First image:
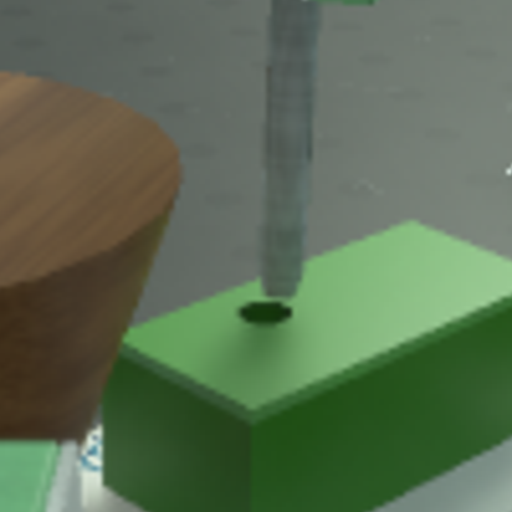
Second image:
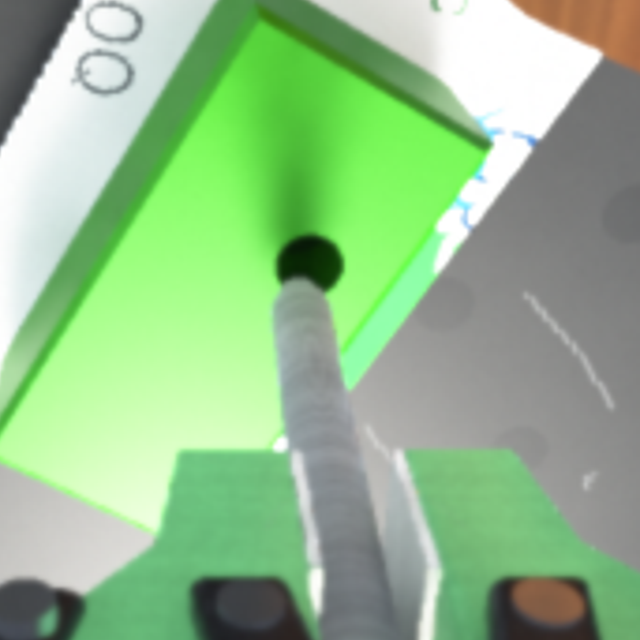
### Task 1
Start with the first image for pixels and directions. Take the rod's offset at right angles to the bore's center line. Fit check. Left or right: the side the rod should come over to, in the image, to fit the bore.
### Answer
Left

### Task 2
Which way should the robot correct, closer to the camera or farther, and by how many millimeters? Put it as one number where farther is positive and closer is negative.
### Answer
-2.7 mm

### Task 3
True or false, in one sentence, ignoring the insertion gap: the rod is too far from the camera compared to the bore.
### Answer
True, it is too far from the camera.

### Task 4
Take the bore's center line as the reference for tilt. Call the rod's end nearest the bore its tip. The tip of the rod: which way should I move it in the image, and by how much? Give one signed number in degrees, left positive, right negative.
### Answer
-2.0°
